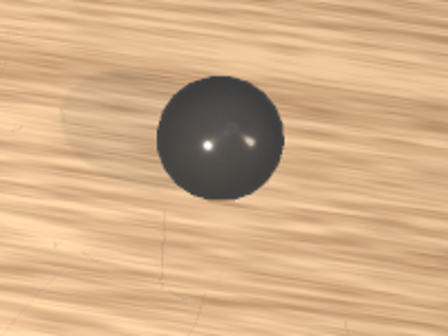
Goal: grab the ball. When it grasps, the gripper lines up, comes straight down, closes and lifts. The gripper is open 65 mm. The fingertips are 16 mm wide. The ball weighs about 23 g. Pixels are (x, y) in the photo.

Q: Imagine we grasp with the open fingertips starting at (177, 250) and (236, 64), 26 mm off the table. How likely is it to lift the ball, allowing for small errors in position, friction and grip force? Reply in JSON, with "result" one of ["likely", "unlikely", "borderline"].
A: {"result": "borderline"}
